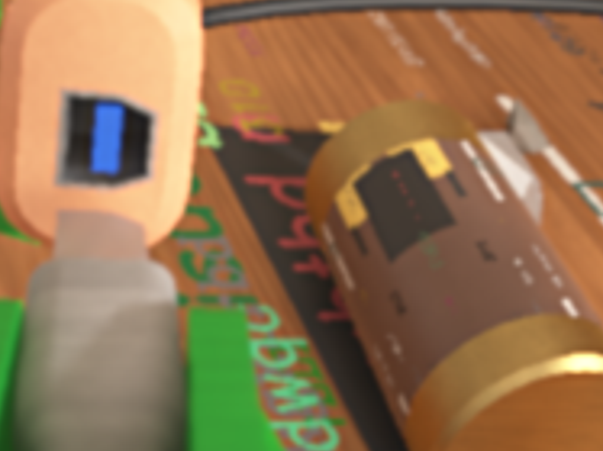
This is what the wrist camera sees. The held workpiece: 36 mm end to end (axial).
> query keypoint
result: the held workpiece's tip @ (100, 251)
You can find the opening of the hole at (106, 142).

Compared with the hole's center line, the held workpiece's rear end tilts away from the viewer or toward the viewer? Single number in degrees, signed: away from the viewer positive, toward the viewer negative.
0
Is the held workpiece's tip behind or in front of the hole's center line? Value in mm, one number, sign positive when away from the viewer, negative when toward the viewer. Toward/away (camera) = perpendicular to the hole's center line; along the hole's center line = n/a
5.3
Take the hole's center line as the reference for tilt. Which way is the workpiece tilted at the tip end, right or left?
Left
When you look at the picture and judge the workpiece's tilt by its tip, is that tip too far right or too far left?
The tip is too far left.
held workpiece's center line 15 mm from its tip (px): (100, 342)
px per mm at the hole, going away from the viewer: 10.2
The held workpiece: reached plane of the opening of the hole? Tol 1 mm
no
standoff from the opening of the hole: 11.2 mm
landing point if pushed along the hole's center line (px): (106, 196)
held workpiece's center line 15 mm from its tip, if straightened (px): (89, 343)
